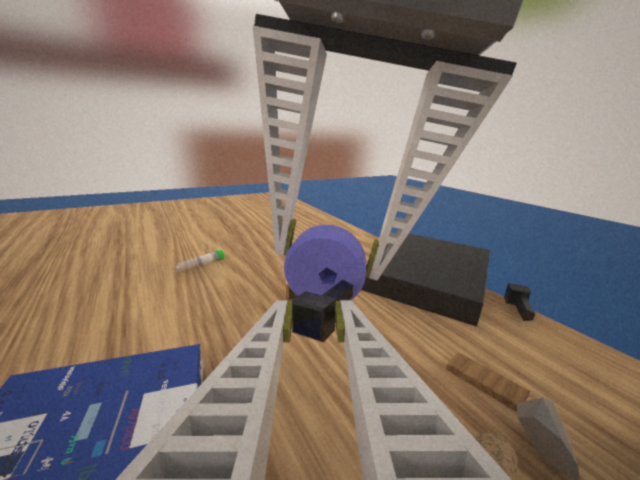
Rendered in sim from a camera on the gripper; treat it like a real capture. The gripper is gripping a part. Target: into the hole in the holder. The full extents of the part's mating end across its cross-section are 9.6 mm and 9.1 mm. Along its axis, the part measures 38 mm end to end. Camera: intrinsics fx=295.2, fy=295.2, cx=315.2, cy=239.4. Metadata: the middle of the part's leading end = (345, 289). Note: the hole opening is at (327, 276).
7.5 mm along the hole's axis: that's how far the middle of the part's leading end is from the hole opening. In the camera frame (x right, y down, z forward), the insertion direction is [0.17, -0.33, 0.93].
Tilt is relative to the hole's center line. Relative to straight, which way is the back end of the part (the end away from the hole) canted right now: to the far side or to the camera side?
Camera side
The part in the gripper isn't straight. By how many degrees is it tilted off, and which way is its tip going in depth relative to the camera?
3°, tip away from the camera
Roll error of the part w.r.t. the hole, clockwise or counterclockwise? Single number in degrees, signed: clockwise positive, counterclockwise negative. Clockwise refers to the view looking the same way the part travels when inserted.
-13
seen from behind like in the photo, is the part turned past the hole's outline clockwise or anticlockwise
anticlockwise
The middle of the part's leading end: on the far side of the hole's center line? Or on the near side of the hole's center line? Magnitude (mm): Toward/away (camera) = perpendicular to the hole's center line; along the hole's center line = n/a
0 mm
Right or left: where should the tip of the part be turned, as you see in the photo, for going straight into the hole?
left
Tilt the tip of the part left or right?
Left
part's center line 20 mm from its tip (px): (327, 304)
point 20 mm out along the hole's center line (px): (321, 296)
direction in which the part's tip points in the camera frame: [0.48, -0.19, 0.86]
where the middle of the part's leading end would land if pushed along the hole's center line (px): (346, 282)
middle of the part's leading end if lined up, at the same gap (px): (325, 283)
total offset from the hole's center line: 10 mm
